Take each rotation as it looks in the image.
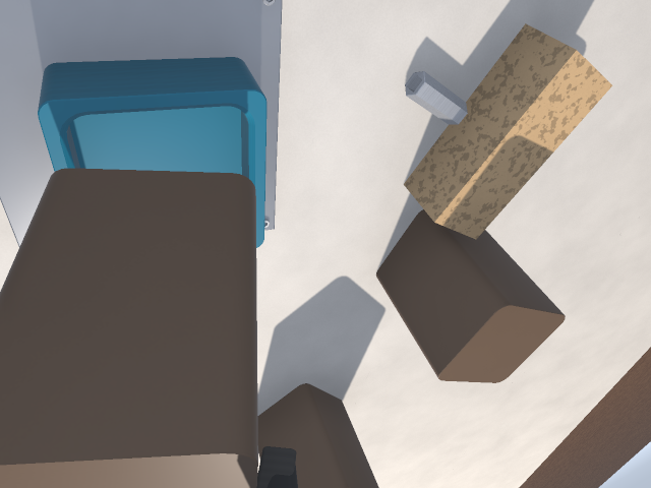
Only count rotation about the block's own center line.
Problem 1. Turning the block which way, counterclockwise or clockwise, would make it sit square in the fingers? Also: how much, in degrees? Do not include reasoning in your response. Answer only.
counterclockwise, 3 deg
